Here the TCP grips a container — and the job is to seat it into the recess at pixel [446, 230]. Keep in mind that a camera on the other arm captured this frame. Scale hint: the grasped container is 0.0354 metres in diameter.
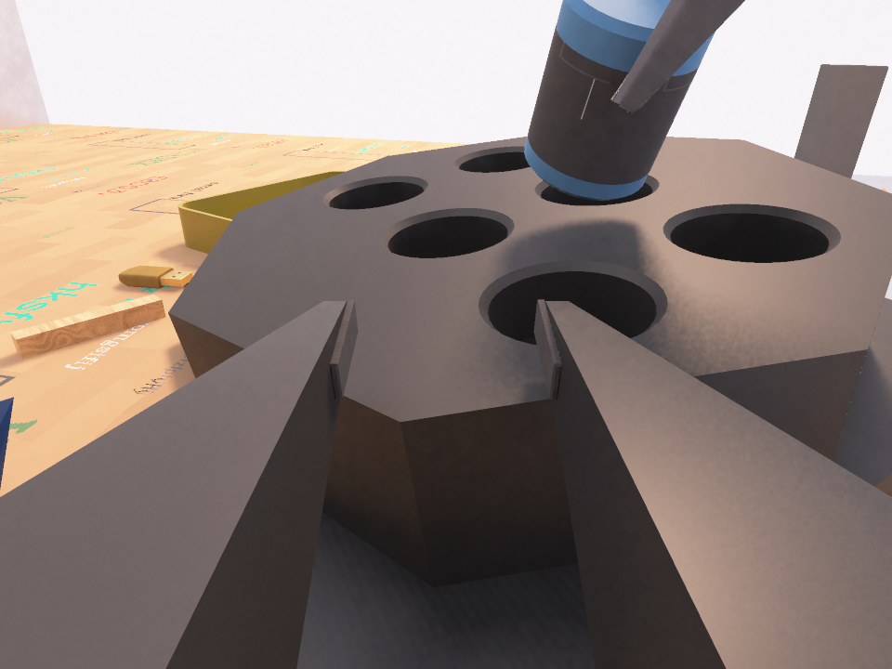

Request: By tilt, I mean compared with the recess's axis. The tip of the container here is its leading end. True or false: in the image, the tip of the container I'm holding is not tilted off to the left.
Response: False

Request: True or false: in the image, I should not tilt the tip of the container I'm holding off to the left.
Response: True

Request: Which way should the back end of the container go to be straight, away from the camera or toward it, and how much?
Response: Away from the camera, 19 degrees.

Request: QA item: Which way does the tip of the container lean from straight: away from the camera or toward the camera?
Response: The tip leans 19° away from the camera.

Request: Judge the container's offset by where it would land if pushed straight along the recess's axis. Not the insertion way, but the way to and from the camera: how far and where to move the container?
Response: 5.7 mm closer to the camera

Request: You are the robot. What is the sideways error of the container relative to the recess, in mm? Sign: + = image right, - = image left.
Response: +40.6 mm

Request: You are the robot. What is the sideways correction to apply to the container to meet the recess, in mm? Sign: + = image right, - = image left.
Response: -40.6 mm
